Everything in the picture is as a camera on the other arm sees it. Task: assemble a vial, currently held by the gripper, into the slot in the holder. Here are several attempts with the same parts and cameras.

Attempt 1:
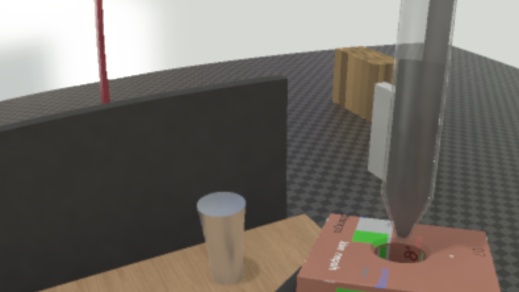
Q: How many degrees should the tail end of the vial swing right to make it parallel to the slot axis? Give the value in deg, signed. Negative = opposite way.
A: 0

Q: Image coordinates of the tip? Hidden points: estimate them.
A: (402, 238)

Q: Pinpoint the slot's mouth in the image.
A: (400, 249)

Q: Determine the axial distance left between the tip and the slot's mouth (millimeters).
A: 3.0 mm

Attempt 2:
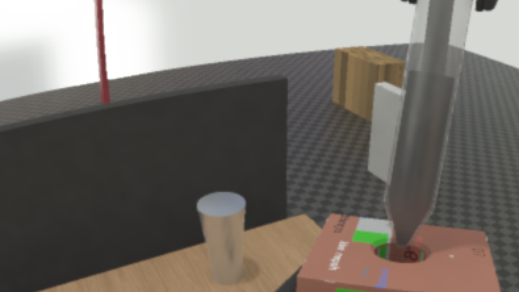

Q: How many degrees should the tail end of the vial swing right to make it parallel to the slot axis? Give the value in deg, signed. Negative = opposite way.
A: -3

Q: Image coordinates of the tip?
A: (401, 246)

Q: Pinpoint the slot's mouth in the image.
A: (400, 249)

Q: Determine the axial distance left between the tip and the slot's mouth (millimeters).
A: 0.2 mm

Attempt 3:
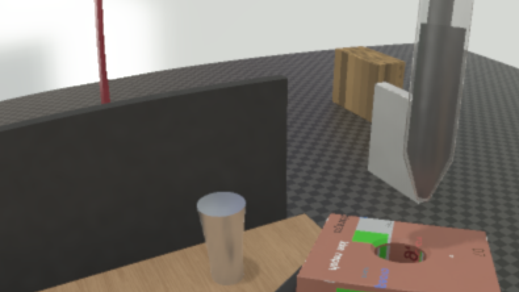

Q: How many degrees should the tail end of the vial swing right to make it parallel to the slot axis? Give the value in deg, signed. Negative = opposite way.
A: 0

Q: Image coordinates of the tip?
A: (422, 199)

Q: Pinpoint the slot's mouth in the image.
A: (400, 249)

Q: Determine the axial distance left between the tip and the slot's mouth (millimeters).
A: 12.0 mm

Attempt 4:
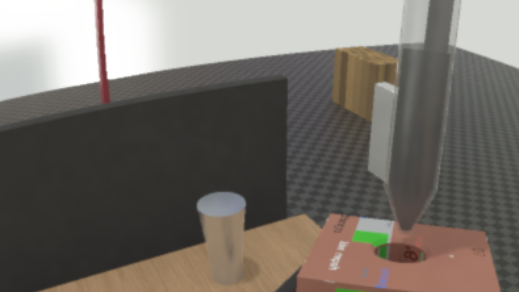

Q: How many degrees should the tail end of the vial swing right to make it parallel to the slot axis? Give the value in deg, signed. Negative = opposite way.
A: 0

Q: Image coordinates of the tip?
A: (405, 231)

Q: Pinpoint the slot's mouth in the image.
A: (400, 249)

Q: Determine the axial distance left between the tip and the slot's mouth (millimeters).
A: 5.6 mm

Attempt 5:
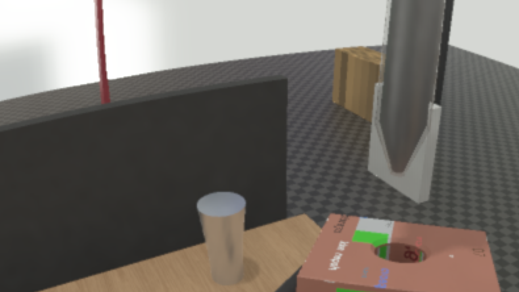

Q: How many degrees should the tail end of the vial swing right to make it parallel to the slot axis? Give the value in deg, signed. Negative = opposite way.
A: 0

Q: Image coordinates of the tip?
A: (397, 174)

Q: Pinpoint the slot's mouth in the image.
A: (400, 249)

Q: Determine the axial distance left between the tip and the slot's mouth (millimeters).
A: 20.4 mm
